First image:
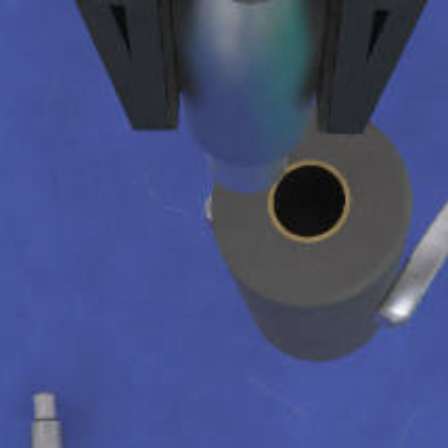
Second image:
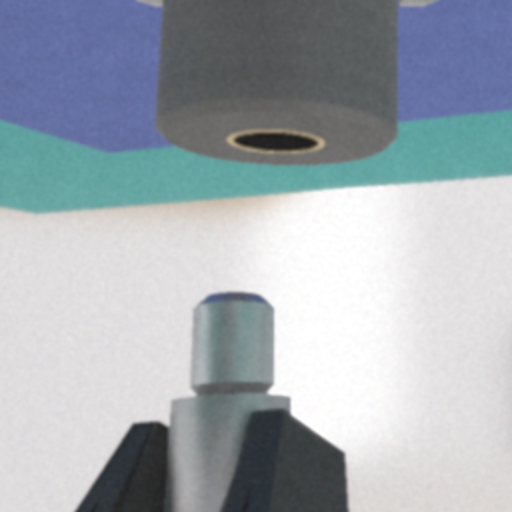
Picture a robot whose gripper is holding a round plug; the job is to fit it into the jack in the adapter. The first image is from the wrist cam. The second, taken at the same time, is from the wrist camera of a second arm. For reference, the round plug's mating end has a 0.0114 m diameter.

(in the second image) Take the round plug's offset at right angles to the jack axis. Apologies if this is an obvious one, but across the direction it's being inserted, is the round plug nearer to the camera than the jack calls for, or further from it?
further

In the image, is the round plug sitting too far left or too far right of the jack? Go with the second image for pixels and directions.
Left

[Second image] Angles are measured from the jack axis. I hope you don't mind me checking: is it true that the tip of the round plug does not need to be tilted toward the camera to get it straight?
No
